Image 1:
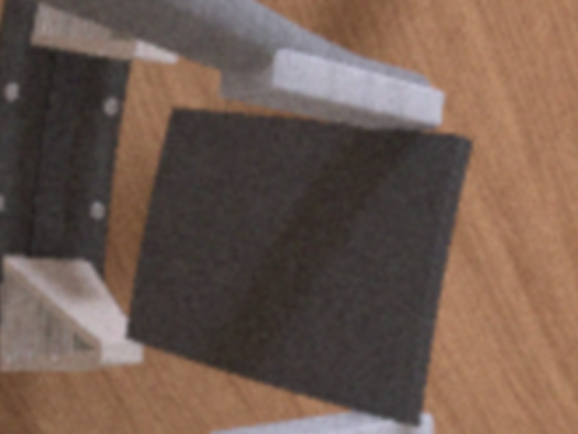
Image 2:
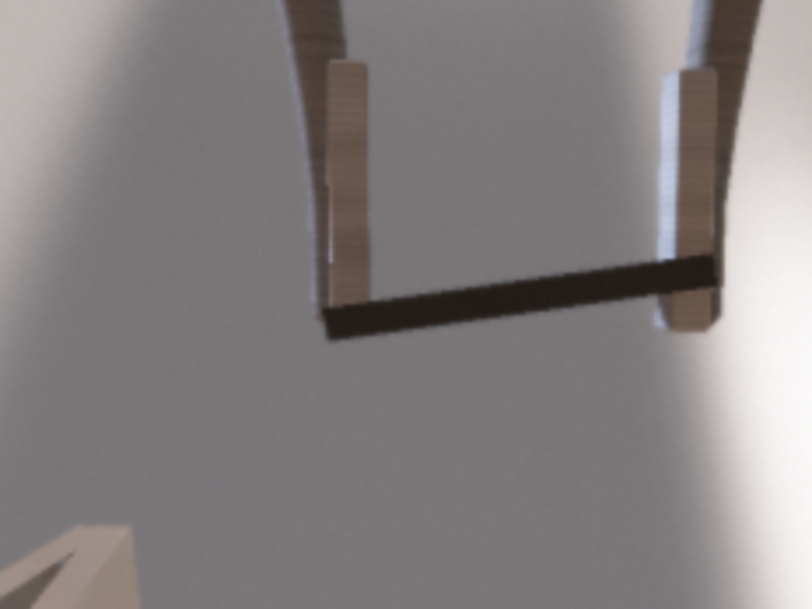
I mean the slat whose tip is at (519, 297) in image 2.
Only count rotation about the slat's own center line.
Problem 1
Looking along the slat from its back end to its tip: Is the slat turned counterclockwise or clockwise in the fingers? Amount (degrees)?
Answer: 8 degrees clockwise
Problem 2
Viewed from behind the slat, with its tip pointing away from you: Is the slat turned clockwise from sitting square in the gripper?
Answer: yes
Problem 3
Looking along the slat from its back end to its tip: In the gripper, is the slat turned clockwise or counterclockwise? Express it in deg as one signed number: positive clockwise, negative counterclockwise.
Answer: 8
